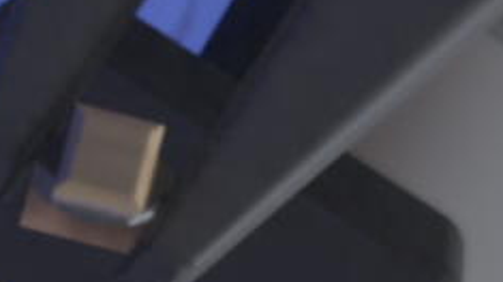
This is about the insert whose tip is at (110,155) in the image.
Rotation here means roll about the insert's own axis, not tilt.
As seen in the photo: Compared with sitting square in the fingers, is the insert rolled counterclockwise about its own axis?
yes
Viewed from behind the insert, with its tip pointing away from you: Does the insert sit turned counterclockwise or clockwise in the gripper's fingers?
clockwise
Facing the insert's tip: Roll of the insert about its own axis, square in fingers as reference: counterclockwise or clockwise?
counterclockwise
